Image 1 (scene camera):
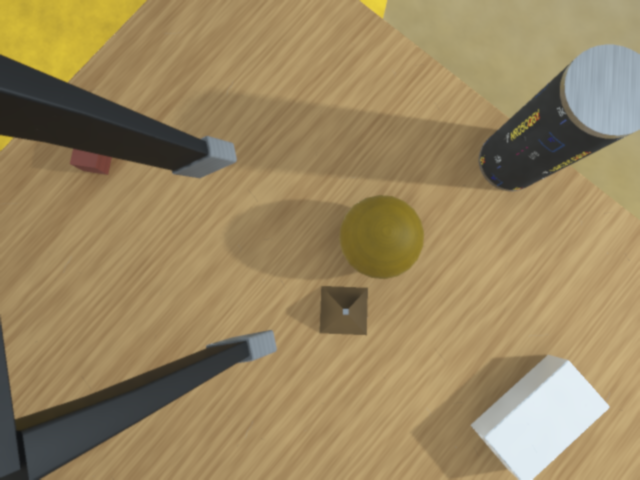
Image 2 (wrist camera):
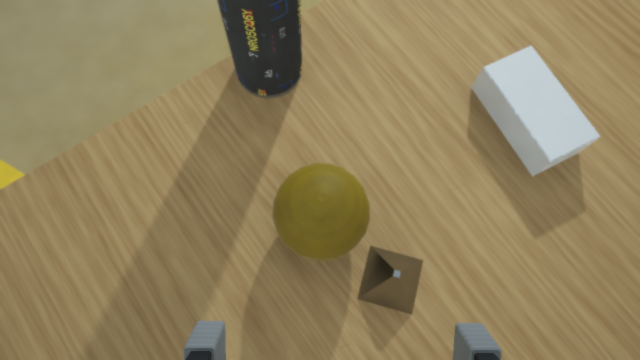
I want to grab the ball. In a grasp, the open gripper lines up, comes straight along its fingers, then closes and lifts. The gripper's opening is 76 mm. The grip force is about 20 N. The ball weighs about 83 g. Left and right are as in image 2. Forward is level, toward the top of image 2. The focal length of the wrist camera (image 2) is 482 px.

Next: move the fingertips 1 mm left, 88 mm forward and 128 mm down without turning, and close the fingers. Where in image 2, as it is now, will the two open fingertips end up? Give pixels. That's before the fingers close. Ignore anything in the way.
(265, 207) and (383, 209)

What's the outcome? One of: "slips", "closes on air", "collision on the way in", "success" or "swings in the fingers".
success

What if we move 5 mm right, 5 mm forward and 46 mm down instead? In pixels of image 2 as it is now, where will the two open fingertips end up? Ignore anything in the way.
(255, 340) and (432, 341)

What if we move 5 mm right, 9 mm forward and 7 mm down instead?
(244, 328) and (458, 329)

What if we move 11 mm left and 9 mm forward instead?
(195, 325) and (417, 327)
